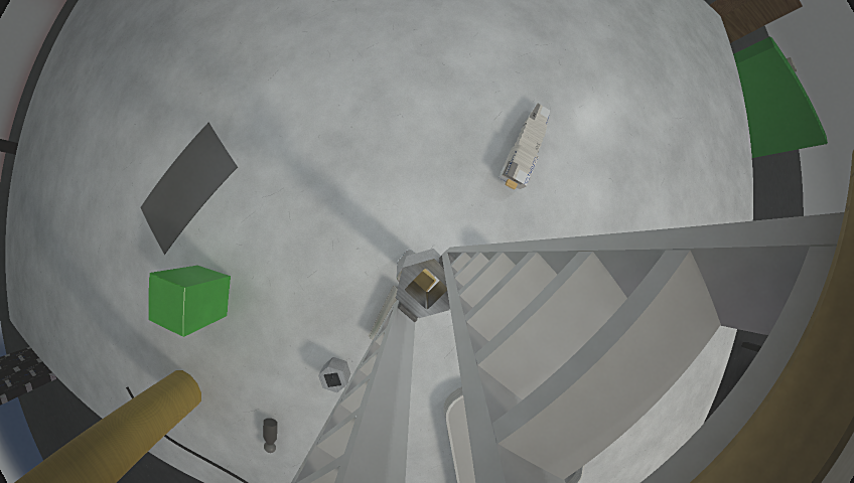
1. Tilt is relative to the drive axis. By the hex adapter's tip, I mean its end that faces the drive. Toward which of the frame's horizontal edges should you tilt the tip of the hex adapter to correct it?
Toward the bottom edge
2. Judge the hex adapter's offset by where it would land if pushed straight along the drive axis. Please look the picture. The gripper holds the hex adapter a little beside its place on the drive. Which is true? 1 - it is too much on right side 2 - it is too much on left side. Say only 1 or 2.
1
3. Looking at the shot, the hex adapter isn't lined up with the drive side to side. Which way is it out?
Right
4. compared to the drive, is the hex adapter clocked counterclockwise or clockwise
clockwise
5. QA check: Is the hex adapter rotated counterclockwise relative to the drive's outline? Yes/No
No
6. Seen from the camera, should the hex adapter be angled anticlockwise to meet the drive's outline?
Yes
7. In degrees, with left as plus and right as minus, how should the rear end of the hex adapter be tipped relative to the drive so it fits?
-6°
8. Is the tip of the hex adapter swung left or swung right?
It's swung right.
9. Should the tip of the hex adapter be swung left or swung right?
It should be swung left.
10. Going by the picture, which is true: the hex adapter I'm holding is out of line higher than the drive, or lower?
higher
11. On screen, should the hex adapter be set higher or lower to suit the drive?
lower
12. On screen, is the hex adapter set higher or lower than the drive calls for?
higher
